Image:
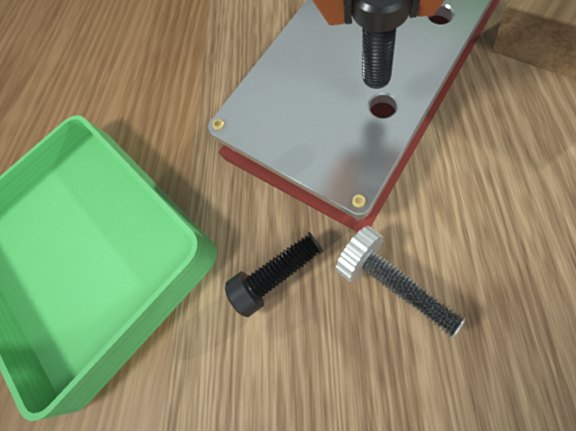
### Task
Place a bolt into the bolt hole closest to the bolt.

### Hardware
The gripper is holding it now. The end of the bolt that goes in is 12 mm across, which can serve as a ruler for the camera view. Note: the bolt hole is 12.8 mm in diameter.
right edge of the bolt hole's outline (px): (396, 105)
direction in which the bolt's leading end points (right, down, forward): [0.08, 0.38, 0.92]
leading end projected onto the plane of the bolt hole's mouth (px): (375, 106)
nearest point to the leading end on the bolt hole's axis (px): (385, 76)
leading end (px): (376, 77)
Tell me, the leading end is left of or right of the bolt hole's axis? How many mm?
left, 3.6 mm
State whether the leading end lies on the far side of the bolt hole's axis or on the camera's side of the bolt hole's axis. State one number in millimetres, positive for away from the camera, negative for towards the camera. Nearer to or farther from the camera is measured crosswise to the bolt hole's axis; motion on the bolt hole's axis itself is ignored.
-0.7
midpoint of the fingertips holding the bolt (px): (379, 14)
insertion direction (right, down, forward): [0.08, 0.38, 0.92]
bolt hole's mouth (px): (383, 105)
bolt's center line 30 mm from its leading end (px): (379, 22)
